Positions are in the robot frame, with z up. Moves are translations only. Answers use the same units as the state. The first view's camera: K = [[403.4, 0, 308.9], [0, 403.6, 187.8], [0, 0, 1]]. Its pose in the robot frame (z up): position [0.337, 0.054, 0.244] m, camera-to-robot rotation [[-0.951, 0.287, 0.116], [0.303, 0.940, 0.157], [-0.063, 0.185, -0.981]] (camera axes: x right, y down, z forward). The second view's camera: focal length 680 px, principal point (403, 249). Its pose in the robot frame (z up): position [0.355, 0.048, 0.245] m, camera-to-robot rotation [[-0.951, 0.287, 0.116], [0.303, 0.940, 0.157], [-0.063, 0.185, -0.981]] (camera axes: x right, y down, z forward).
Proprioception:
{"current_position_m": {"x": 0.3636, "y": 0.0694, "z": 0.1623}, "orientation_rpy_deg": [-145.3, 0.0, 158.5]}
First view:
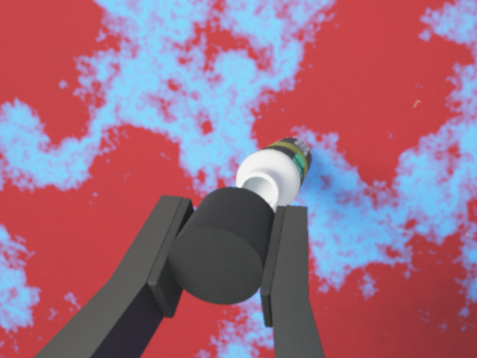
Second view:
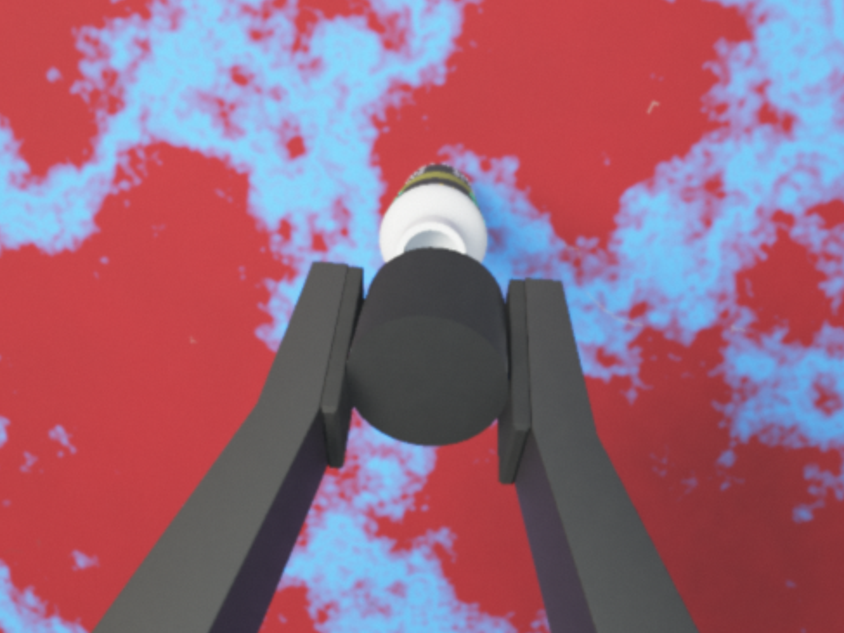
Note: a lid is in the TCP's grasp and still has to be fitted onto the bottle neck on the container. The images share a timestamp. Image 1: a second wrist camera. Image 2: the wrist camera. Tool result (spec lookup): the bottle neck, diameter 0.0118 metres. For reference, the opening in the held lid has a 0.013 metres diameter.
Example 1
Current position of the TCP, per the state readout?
{"x": 0.3636, "y": 0.0694, "z": 0.1623}
